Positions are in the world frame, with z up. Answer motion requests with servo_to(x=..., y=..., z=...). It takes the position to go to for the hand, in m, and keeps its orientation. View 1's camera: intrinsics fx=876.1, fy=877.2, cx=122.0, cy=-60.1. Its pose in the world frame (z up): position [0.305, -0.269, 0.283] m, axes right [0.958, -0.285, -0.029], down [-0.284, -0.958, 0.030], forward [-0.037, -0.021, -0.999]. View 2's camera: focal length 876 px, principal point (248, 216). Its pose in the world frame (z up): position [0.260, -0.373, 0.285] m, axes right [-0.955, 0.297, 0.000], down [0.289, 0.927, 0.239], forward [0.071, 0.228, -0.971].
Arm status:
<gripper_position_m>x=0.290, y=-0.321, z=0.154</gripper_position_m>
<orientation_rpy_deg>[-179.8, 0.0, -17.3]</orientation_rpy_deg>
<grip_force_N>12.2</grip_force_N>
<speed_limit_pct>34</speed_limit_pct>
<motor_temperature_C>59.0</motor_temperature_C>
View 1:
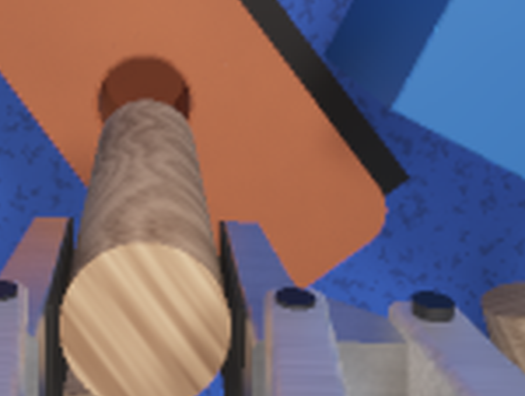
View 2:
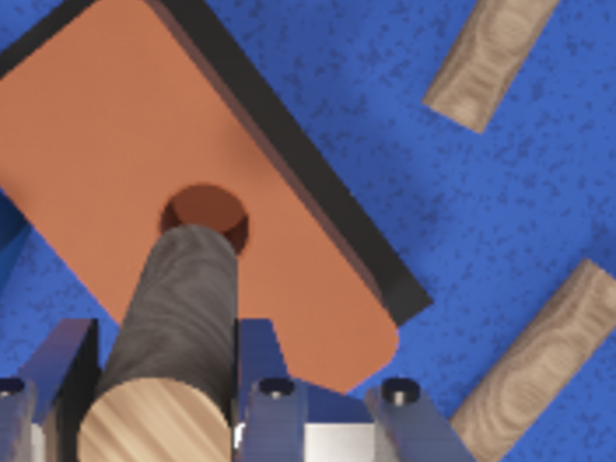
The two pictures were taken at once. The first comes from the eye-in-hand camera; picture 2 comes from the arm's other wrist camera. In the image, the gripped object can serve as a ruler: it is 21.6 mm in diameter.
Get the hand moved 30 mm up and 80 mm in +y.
servo_to(x=0.290, y=-0.241, z=0.184)
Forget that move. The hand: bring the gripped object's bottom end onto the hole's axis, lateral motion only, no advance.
servo_to(x=0.290, y=-0.320, z=0.154)
